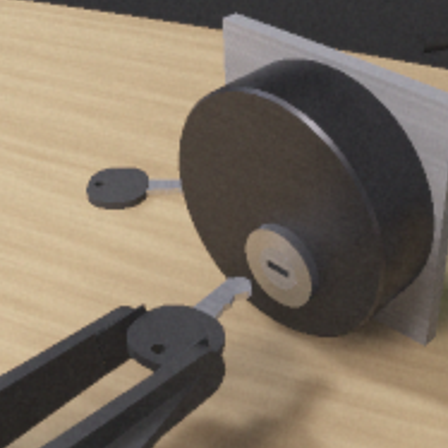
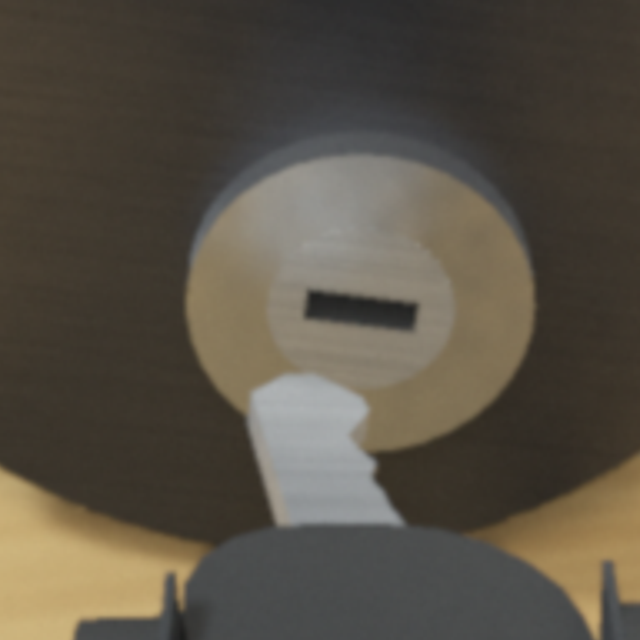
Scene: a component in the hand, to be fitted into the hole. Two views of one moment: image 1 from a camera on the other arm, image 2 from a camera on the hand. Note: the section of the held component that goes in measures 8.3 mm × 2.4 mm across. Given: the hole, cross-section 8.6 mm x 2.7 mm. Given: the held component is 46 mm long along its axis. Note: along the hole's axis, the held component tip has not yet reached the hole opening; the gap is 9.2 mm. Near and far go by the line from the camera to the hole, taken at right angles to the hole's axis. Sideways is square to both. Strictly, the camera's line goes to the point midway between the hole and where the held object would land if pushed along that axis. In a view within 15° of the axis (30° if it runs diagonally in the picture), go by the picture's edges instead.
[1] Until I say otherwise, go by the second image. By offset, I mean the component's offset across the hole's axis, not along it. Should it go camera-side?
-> Yes.
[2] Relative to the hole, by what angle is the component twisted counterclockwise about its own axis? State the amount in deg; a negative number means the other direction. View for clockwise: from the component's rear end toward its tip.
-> 0
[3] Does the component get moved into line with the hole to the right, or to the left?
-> right
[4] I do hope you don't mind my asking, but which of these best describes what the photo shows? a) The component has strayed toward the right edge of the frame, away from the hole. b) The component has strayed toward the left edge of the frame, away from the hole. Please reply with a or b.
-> b
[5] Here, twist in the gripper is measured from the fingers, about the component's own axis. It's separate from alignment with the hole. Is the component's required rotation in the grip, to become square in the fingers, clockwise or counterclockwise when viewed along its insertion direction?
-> Counterclockwise
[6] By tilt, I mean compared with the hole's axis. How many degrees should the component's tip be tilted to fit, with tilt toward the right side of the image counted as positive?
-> 10°
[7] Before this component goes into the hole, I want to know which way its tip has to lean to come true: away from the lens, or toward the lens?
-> Toward the lens
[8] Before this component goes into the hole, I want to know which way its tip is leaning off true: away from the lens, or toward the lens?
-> Away from the lens
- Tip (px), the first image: [246, 281]
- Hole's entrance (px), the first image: [277, 268]
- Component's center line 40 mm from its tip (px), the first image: [161, 351]
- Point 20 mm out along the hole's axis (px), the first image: [230, 302]
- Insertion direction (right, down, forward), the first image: [0.65, -0.40, 0.64]
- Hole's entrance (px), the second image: [361, 310]
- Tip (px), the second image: [300, 390]
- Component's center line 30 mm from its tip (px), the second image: [379, 622]
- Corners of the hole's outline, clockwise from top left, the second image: [307, 288], [419, 302], [414, 332], [302, 318]
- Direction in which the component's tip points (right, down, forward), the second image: [-0.22, -0.53, 0.82]
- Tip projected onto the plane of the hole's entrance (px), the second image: [302, 322]
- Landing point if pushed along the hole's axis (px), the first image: [267, 267]
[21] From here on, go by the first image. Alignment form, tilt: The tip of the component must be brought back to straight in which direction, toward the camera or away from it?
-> The tip must be brought back 11° toward the camera.
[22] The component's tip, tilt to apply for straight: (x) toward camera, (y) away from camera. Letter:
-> x
